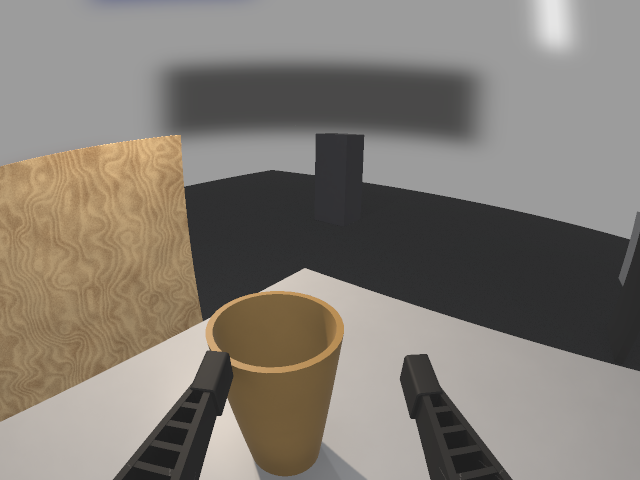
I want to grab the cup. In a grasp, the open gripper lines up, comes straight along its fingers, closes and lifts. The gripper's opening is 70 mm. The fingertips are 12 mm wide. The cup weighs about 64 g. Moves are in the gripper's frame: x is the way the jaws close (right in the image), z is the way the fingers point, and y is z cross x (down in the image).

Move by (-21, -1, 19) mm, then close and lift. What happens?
It's held firmly, and lifts cleanly.
